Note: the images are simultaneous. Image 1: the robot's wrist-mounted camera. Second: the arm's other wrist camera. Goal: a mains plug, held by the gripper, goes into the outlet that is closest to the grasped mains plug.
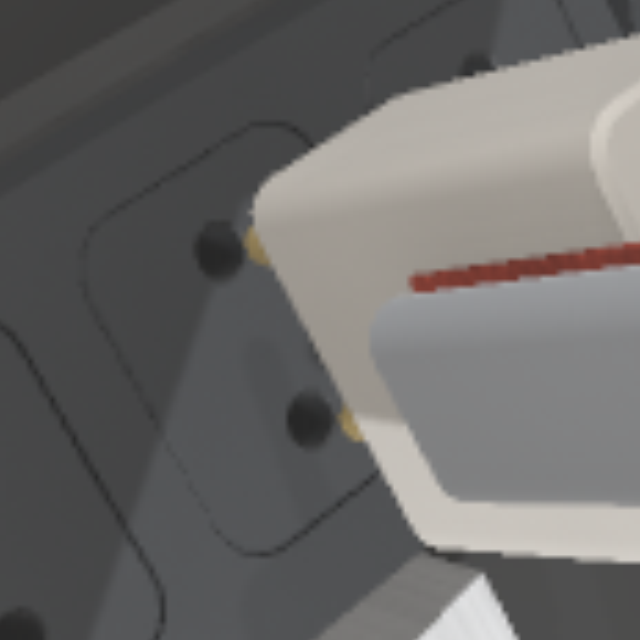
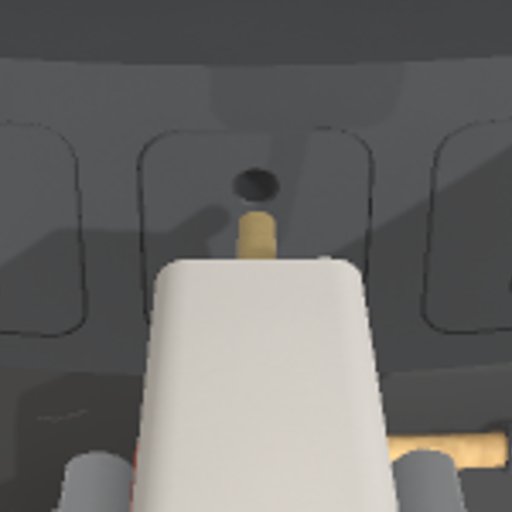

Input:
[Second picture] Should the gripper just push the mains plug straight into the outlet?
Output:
Yes. It's lined up and straight, so push it straight in.
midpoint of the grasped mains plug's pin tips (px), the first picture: (310, 331)
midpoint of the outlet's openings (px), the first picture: (267, 336)
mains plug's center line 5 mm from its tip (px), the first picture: (340, 328)
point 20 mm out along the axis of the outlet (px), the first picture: (384, 326)
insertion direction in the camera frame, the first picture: [-0.58, 0.00, 0.82]
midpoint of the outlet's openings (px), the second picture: (255, 244)
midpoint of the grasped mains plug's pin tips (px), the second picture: (255, 280)
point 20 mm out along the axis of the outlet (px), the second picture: (257, 339)
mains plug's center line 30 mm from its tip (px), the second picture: (259, 444)
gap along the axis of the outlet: 8 mm
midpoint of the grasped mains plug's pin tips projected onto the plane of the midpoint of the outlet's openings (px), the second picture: (255, 245)
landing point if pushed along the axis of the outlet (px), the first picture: (266, 335)
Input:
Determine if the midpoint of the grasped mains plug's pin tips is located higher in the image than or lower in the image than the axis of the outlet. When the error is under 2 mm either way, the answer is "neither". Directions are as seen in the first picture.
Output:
neither
